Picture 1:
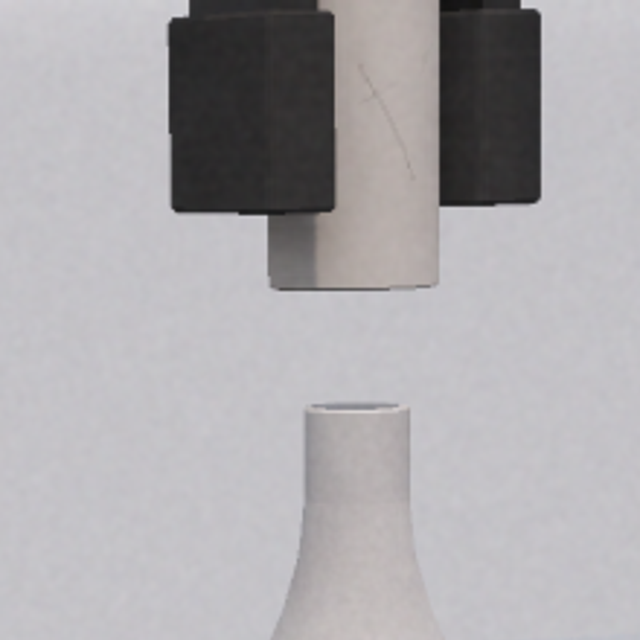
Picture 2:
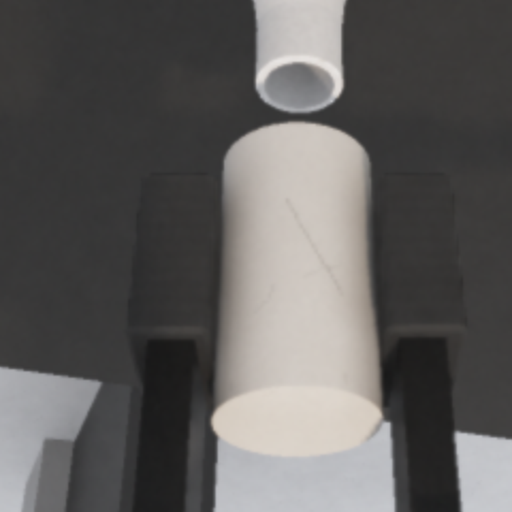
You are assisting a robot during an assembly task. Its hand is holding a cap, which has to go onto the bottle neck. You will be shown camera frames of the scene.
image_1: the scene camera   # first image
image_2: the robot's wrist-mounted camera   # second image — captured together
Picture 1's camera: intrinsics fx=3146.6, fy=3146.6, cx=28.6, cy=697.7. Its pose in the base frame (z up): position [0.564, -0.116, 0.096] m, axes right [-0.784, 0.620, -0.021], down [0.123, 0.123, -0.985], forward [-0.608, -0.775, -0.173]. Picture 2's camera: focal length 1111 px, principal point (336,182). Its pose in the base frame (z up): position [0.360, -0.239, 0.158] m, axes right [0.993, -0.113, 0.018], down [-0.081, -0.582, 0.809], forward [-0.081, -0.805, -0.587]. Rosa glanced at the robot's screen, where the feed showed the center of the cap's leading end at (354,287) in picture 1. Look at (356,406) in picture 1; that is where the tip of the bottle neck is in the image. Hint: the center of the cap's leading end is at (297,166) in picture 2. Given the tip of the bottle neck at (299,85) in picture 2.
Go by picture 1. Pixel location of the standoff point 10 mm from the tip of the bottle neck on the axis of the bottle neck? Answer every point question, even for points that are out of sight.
(356,304)
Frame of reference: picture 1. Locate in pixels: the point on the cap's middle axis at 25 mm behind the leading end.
(352,26)
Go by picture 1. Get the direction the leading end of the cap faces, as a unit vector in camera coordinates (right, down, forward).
[0.02, 0.98, 0.18]
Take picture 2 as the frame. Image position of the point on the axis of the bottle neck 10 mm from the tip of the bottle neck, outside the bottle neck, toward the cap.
(299,151)
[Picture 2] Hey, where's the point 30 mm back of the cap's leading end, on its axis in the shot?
(297,409)
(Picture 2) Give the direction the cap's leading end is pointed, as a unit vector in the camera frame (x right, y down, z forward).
[-0.02, -0.81, 0.59]
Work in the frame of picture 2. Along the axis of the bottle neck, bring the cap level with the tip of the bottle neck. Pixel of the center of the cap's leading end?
(297,89)
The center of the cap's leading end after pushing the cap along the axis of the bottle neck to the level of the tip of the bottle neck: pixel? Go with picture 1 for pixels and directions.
(354,405)
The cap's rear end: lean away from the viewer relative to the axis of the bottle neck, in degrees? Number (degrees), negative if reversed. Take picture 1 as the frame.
0
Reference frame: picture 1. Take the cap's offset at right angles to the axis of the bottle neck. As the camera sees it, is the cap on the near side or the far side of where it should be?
the far side
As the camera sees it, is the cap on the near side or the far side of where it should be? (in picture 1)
the far side
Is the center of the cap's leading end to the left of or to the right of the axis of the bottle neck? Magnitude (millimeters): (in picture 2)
Left, 0.2 mm
